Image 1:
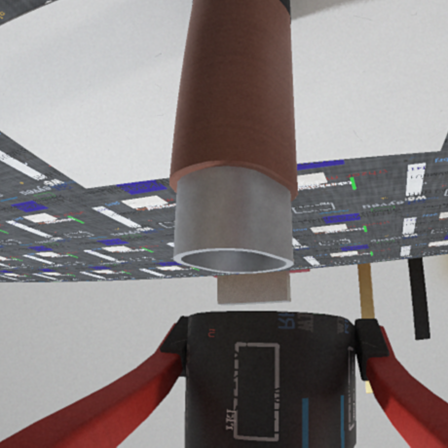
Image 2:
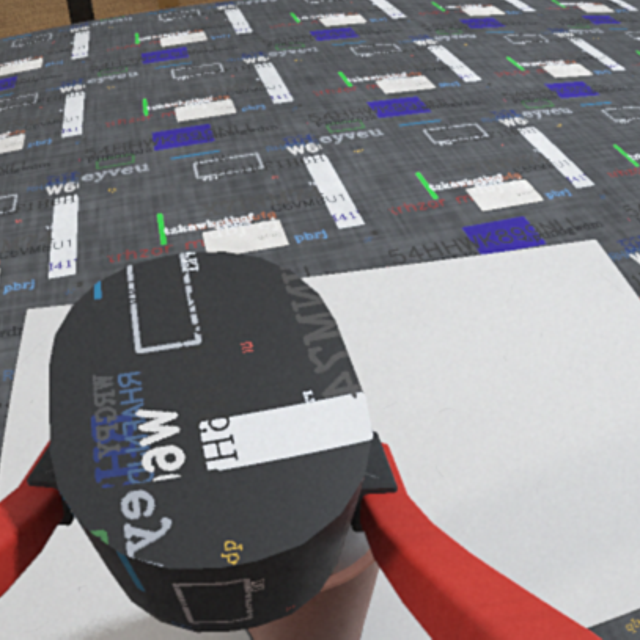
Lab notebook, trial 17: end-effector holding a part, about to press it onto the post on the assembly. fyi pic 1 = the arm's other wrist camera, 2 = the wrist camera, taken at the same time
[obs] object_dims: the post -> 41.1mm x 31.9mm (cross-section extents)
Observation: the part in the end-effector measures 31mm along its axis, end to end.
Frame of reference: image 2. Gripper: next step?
Tilt the part's rear end 3 degrees left and 4 degrees farther from the camera, pivoting on its leading end. Turn it 16 degrees counterclockwise, as seen from its rear end. Move the part 15.8 mm right and 20.8 mm farther from the camera. Then push it straight on.
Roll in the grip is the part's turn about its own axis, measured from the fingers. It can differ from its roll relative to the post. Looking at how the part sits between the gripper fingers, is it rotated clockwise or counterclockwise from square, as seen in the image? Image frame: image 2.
Counterclockwise
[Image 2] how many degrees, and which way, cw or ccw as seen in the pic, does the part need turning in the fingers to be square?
12° cw
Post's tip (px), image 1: [235, 262]
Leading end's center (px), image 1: [275, 324]
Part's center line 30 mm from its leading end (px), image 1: [274, 439]
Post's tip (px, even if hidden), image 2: [297, 447]
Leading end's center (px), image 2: [215, 491]
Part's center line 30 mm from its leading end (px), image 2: [201, 391]
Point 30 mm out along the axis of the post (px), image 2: [296, 353]
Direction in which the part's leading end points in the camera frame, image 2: [0.00, 0.73, 0.68]
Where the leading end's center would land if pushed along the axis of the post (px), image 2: [227, 543]
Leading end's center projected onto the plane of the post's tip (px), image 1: [273, 244]
